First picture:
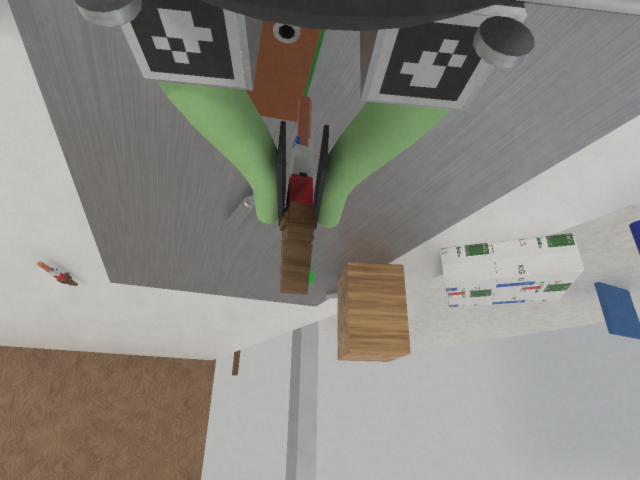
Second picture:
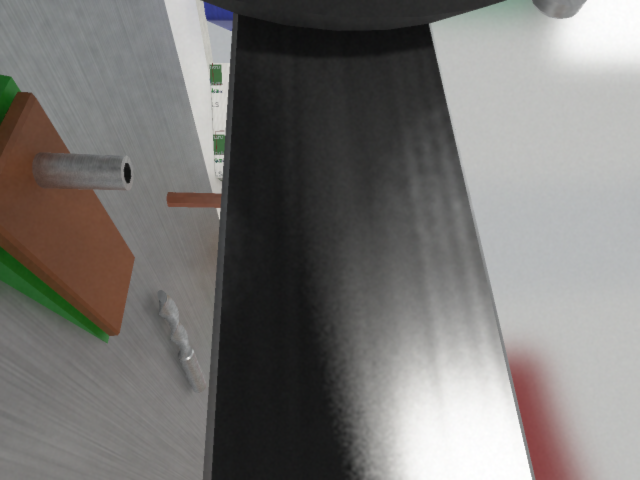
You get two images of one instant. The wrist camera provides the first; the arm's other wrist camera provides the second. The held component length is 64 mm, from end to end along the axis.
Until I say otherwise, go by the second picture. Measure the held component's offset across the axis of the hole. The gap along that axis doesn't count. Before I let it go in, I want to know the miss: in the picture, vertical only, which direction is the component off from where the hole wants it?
Down
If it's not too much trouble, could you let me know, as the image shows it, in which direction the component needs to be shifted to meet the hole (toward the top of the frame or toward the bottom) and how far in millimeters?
Toward the top of the frame, 6.0 mm
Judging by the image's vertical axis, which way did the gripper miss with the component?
Down
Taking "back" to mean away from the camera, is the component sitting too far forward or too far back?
too far back
